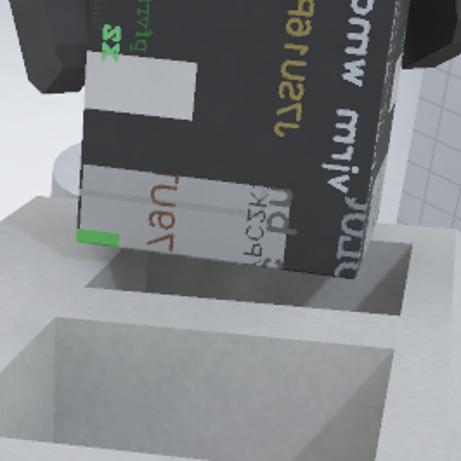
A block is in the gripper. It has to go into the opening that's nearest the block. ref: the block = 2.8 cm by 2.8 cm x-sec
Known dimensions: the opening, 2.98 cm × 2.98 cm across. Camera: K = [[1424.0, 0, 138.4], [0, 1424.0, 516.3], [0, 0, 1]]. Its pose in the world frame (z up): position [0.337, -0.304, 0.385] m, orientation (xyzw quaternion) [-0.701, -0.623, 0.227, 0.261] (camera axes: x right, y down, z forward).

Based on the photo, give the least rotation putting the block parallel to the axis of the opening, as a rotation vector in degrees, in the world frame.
[2, -1, 1]
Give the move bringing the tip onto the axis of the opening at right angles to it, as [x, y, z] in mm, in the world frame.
[7.2, 1.2, 3.3]
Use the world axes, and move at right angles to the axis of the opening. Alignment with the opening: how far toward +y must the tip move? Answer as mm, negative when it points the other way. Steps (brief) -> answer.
Move to the right ≈ 2.7 mm, along [0.21, 0.98, 0.01]
Move further from the camera ≈ -7.5 mm, along [-0.88, 0.20, -0.43]
y: 2.7 × 0.98 + -7.5 × 0.2 = 1.1 mm
Answer: 1.1
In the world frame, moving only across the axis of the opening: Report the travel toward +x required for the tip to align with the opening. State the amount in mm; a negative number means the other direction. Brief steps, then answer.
Move to the right ≈ 2.7 mm, along [0.21, 0.98, 0.01]
Move further from the camera ≈ -7.5 mm, along [-0.88, 0.20, -0.43]
x: 2.7 × 0.21 + -7.5 × -0.88 = 7.2 mm
Answer: 7.2
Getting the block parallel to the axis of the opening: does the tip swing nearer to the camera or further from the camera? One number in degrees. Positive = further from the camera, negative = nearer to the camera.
-1
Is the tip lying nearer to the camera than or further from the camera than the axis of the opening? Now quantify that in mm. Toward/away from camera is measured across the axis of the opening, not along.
further, 7.5 mm
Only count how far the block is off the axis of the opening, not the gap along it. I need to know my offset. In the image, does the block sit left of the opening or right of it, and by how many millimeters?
Left of it, 2.7 mm
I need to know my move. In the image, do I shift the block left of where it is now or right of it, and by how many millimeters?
Right of it, 2.7 mm
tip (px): [236, 230]
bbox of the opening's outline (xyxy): [84, 222, 413, 316]
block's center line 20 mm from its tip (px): [257, 34]
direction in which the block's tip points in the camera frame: [-0.08, 0.90, 0.42]
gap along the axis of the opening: 1.7 mm
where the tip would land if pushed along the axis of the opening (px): [236, 245]
